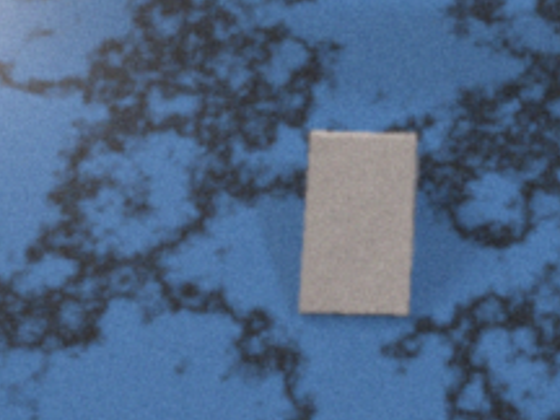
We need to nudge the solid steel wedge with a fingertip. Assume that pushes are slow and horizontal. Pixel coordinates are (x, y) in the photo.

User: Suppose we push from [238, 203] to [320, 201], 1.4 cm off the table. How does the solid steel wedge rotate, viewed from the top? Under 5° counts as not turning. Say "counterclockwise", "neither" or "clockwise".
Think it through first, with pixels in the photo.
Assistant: In the photo, it goes mostly right.
The center of mass is at [361, 207]. Projected to the push's height, it's at [360, 200].
The push's line passes through the center of mass.
Pushing right, through the center of mass, slides it with almost no turn.
Answer: neither
